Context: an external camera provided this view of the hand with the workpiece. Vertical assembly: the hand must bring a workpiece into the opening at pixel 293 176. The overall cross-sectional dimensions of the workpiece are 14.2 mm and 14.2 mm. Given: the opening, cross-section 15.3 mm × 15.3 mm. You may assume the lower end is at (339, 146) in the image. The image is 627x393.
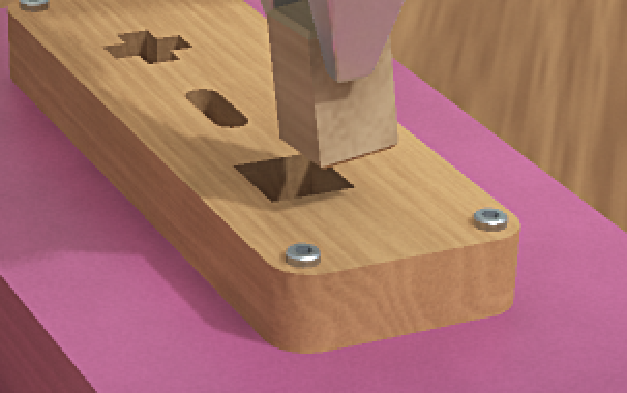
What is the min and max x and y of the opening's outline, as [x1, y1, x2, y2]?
[232, 151, 355, 202]

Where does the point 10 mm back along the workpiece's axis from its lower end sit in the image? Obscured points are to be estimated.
(333, 88)

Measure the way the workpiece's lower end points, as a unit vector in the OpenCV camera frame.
[0.09, 0.83, 0.55]

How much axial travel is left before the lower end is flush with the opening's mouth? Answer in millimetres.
9.7 mm

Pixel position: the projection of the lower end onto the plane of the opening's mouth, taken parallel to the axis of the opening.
(336, 201)

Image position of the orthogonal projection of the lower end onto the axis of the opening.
(295, 122)

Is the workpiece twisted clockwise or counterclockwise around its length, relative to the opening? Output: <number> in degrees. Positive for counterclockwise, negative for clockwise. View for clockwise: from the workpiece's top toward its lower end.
2

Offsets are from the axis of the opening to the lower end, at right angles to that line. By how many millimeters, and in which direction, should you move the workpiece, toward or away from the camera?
8.8 mm away from the camera

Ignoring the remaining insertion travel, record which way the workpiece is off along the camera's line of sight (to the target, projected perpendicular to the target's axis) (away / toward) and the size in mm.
Toward, 8.8 mm

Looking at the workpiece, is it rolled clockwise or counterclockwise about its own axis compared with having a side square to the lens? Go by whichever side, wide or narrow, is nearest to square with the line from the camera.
Counterclockwise

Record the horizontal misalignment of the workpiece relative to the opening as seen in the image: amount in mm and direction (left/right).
7.3 mm right

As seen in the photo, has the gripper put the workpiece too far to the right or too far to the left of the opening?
It has put it too far to the right.

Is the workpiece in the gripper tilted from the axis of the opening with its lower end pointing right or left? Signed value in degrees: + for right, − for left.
7

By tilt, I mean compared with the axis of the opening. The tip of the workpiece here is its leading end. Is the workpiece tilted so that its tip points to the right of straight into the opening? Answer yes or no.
yes
